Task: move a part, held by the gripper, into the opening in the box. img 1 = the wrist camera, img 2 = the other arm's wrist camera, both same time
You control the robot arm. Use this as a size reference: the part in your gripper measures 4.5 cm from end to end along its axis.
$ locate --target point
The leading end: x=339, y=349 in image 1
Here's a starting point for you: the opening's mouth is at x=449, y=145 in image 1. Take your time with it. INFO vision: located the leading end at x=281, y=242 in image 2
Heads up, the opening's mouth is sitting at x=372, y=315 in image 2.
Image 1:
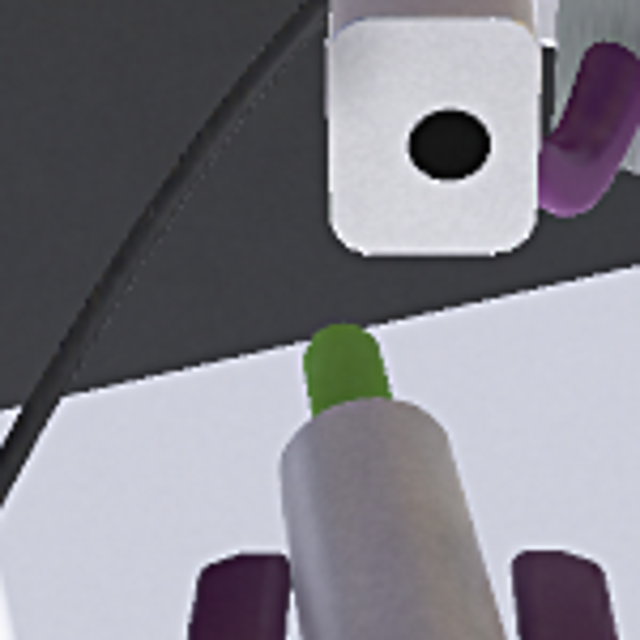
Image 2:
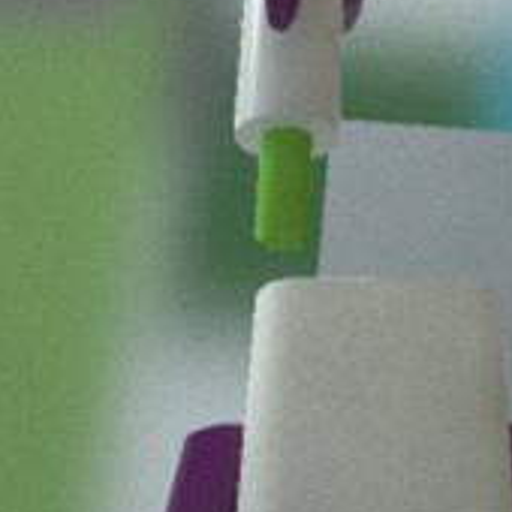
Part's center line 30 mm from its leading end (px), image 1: x=390, y=585
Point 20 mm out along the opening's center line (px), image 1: x=456, y=257
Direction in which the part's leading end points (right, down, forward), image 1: [-0.17, -0.41, 0.90]
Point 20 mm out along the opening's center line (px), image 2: x=373, y=179
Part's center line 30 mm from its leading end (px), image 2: x=290, y=60
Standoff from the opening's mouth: 16.9 mm
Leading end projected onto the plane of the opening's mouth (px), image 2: x=273, y=356
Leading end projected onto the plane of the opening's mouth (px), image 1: x=344, y=249

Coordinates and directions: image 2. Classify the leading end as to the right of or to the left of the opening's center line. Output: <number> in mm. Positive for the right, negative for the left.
-12.4

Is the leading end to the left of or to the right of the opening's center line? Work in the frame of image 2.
Left

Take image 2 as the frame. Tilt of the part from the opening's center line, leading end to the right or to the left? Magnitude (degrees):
Right, 1.0°

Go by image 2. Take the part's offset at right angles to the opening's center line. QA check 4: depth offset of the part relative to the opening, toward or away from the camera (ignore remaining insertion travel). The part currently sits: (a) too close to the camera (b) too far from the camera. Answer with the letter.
b

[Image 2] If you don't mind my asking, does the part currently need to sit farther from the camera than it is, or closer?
closer

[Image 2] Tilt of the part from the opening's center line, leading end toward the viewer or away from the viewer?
Away

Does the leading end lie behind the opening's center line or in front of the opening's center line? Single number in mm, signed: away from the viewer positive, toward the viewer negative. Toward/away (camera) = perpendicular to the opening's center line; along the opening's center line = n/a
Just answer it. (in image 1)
13.1

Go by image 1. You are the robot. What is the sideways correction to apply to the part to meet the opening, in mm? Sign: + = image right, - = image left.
+11.3 mm

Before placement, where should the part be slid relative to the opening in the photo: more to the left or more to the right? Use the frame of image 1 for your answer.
It should be slid more to the right.

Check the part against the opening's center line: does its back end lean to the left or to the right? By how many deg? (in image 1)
Right, 9.7°

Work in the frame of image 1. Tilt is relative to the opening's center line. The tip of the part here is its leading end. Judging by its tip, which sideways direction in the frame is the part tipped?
Left
